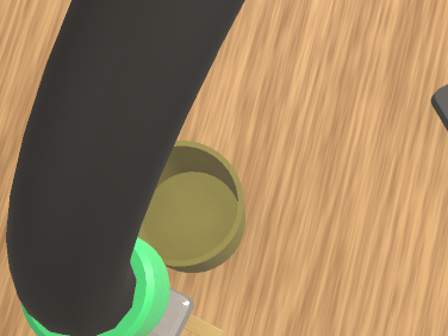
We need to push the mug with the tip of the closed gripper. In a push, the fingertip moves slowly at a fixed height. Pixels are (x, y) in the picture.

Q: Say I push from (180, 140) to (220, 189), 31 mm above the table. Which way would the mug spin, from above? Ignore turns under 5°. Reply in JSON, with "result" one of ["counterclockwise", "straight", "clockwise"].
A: {"result": "clockwise"}

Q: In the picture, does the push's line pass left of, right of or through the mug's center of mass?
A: Right of it

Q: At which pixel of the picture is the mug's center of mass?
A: (181, 206)
